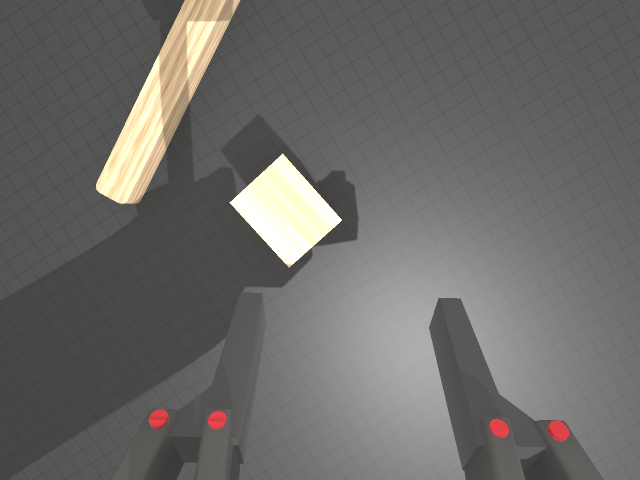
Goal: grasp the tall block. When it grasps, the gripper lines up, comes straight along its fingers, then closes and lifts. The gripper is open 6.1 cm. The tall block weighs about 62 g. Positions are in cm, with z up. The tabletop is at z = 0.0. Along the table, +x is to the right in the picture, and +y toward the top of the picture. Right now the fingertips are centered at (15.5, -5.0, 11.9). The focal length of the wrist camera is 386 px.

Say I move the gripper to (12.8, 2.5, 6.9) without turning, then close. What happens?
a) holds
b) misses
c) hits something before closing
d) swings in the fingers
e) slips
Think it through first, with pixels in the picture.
Open fingertips: (221, 125) and (350, 128)
Their height above the table: 6.9 cm
Way in: clear.
The fingers overlap it by 1.7 cm from their tips.
They meet a corner or a slope.
That's too steep for friction to hold.
Answer: e

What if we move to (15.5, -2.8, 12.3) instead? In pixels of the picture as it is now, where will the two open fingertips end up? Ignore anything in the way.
(261, 249) and (438, 254)

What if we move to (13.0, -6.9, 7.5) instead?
(227, 321) and (354, 324)

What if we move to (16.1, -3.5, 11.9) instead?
(281, 268) and (452, 273)

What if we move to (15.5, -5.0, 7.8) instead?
(278, 284) and (408, 287)

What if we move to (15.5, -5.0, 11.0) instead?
(267, 302) and (427, 307)

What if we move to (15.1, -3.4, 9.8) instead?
(261, 257) and (410, 261)

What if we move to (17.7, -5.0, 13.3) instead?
(326, 321) and (515, 326)

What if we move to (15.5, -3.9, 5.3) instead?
(283, 254) and (398, 257)
